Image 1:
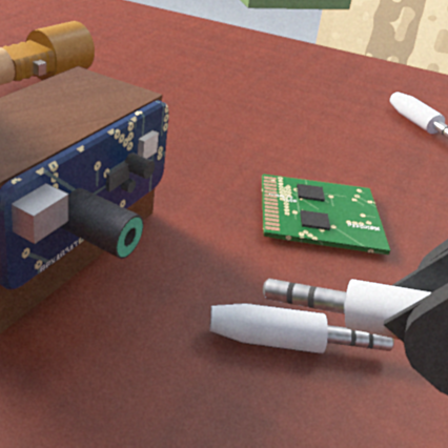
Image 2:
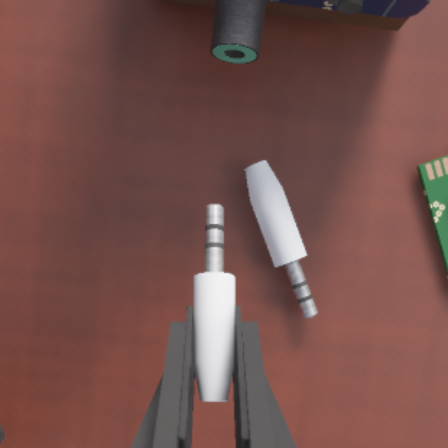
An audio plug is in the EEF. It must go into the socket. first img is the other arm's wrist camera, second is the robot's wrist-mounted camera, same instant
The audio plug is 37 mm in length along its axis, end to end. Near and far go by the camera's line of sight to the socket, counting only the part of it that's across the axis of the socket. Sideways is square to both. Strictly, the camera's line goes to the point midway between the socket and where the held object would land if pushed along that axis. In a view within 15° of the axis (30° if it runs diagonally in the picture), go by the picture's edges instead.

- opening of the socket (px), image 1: (130, 237)
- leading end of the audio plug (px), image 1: (265, 288)
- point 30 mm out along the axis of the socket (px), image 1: (267, 305)
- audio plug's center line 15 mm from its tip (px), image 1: (356, 305)
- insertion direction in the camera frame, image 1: [-0.81, -0.31, 0.51]
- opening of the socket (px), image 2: (234, 53)
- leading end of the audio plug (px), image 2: (214, 205)
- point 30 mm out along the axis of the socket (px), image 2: (214, 213)
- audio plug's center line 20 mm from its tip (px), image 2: (213, 308)
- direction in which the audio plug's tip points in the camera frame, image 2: [0.01, -0.99, 0.12]
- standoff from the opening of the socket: 29.1 mm
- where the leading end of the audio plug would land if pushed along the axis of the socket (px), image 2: (234, 46)
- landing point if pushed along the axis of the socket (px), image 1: (130, 223)
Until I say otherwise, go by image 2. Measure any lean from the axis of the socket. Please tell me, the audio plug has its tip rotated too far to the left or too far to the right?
Too far to the left.
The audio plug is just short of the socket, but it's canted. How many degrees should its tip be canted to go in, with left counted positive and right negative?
-7°
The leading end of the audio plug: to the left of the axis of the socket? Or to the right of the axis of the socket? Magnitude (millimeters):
0.2 mm left
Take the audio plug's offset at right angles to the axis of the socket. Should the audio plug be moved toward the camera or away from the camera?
away from the camera
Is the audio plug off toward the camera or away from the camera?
toward the camera
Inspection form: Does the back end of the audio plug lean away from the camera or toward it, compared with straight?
The back end leans 14° toward the camera.
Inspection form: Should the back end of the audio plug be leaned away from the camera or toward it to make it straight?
The back end should be leaned 14° away from the camera.
